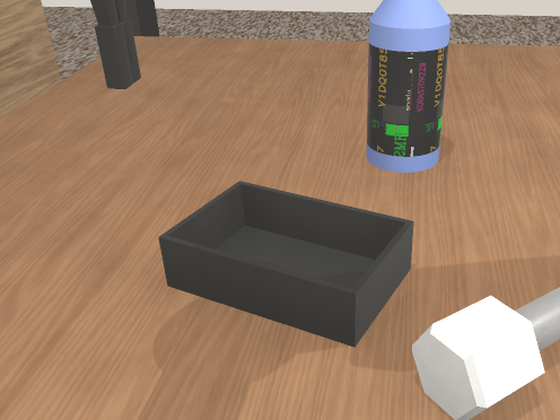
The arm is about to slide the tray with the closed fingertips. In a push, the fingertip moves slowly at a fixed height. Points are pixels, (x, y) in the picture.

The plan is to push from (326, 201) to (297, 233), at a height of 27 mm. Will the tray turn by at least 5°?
No
